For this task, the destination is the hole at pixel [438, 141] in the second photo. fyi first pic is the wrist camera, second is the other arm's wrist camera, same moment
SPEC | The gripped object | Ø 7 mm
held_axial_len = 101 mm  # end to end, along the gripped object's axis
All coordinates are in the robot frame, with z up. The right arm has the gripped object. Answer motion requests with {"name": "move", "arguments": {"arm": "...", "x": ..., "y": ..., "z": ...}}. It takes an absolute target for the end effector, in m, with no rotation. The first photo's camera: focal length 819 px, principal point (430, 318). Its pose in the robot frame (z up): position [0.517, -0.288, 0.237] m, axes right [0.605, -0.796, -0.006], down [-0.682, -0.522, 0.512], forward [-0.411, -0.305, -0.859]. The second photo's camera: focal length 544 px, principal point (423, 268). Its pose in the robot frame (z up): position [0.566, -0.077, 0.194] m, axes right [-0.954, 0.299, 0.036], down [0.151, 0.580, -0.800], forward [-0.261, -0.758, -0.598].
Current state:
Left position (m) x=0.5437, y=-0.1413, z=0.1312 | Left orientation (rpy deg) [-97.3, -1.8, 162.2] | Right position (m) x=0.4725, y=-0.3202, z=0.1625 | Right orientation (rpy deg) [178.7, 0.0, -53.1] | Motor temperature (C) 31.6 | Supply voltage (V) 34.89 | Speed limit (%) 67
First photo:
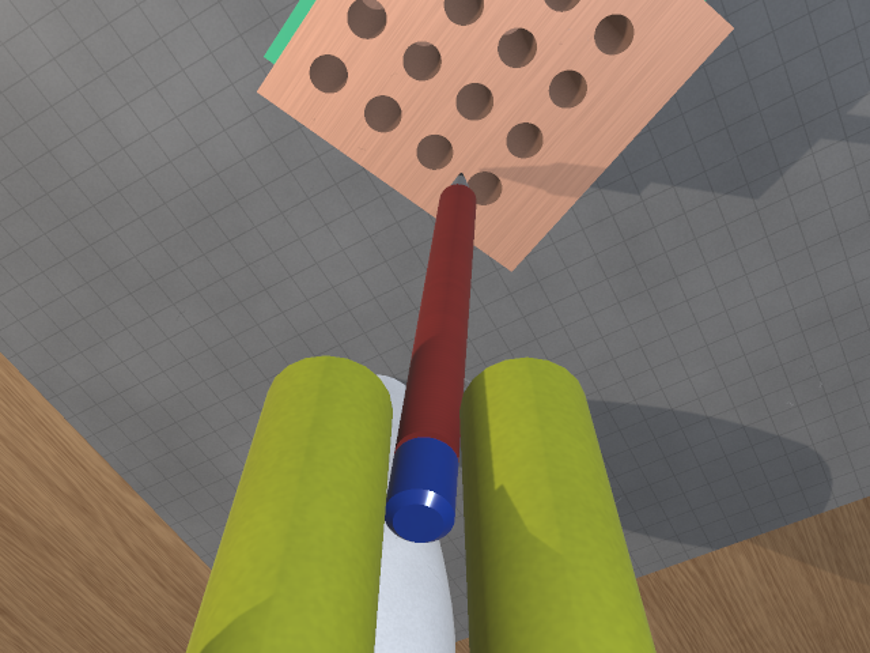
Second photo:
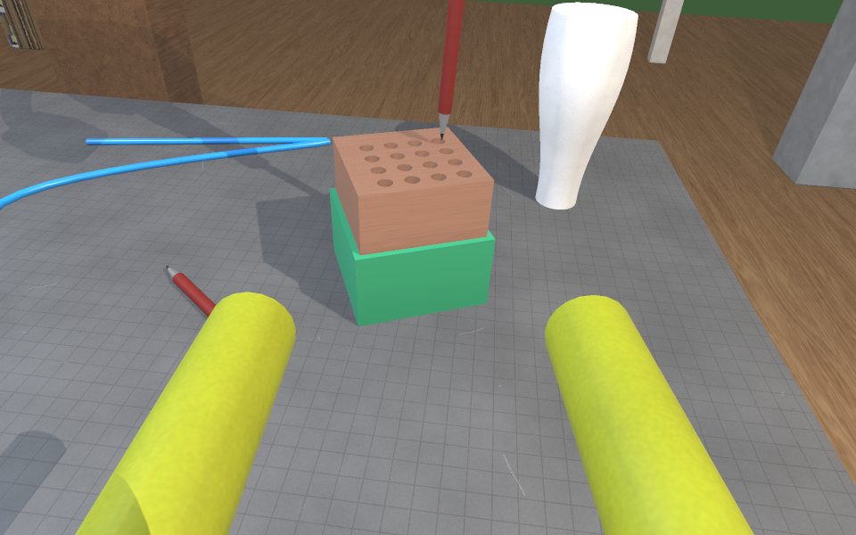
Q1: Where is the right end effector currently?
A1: x=0.4725, y=-0.3202, z=0.1625
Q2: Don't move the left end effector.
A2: {"name": "move", "arguments": {"arm": "left", "x": 0.5437, "y": -0.1413, "z": 0.1312}}
